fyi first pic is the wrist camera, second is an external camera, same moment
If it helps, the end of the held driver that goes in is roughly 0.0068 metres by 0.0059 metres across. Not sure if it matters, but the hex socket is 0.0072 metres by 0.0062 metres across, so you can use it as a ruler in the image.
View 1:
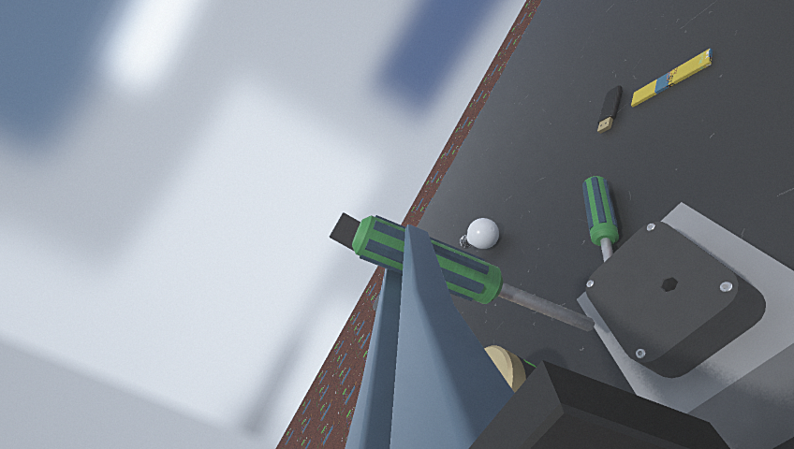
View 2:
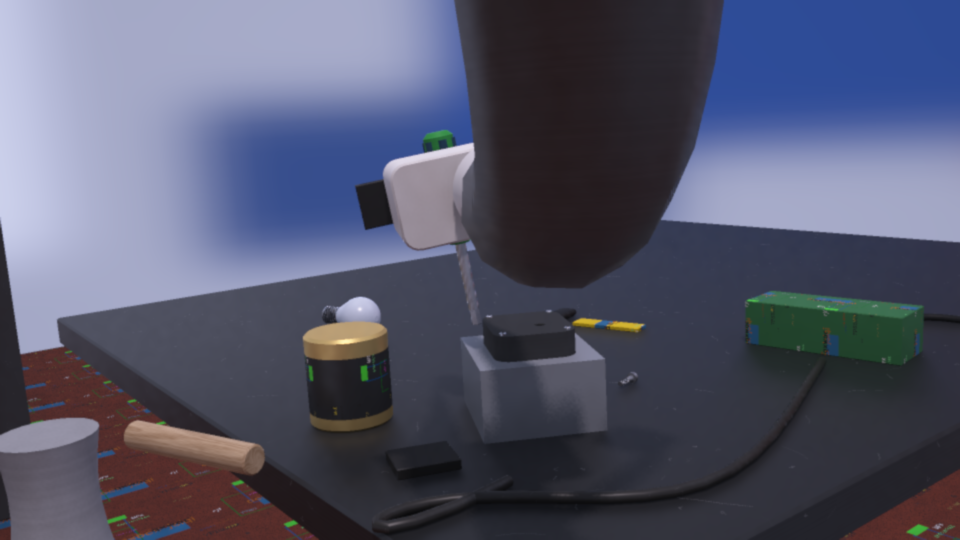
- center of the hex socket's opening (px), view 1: (668, 283)
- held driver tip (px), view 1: (590, 325)
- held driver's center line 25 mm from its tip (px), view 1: (547, 307)
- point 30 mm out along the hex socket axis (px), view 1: (618, 250)
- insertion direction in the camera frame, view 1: [0.84, 0.49, 0.22]
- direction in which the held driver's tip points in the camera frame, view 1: [0.91, 0.37, 0.15]
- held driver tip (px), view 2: (477, 323)
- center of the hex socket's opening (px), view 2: (539, 324)
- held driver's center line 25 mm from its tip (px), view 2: (469, 286)
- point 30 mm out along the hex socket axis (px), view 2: (537, 277)
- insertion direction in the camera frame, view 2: [0.05, 0.98, 0.17]
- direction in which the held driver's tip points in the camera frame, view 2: [0.20, 0.96, 0.19]
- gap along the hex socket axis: 1.9 mm
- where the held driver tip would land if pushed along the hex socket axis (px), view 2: (477, 326)
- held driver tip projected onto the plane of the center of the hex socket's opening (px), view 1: (593, 326)
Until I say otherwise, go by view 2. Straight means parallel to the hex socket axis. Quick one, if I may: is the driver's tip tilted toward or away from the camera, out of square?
Away
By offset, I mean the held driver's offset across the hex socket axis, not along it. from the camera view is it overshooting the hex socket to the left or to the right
to the left
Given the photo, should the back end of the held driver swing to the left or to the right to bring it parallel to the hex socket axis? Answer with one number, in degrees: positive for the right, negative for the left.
8
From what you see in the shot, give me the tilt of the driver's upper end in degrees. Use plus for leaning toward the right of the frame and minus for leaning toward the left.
-8°
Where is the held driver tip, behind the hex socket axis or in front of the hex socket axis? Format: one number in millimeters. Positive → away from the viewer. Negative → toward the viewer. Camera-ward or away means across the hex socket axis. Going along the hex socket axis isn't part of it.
2.2
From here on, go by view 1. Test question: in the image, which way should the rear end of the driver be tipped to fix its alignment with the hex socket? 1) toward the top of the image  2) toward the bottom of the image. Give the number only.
1
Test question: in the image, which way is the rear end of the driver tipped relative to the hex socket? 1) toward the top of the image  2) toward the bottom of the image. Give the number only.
2
